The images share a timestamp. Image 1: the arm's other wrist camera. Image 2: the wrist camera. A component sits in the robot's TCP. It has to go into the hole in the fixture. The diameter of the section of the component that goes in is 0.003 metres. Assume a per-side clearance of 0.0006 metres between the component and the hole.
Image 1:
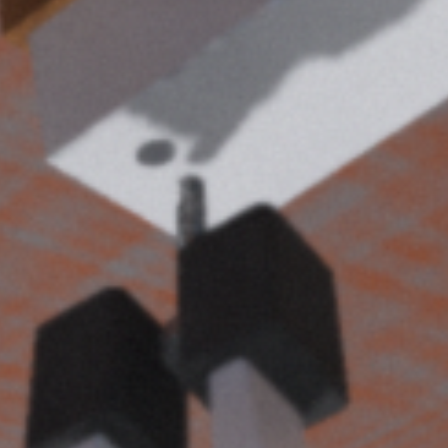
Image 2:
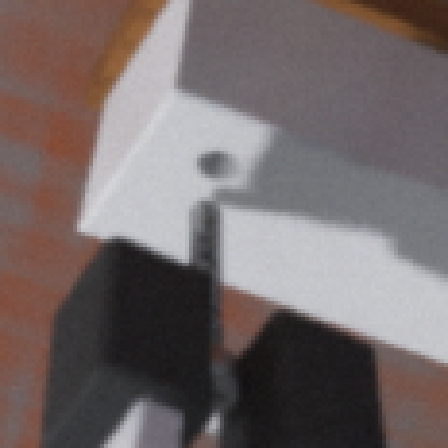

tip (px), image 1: (190, 185)
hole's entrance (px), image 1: (156, 153)
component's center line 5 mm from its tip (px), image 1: (191, 219)
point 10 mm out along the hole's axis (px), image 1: (174, 237)
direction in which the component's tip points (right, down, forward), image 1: [0.00, -0.50, 0.86]
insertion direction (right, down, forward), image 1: [-0.17, -0.67, 0.72]
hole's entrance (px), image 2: (219, 166)
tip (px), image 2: (205, 211)
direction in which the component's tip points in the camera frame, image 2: [0.00, -0.50, 0.86]
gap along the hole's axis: 2 mm
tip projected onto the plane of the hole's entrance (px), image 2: (208, 190)
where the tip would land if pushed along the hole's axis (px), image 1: (186, 165)
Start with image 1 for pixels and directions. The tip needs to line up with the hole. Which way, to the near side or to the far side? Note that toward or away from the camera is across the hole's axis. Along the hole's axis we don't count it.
near side
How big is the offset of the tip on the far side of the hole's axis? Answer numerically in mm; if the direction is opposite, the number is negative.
3
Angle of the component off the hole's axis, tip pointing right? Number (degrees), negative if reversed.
7.7
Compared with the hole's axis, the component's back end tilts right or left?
left
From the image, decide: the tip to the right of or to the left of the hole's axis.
right
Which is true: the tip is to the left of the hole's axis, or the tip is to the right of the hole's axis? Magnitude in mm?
right, 3 mm
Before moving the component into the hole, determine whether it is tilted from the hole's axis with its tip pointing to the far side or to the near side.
far side
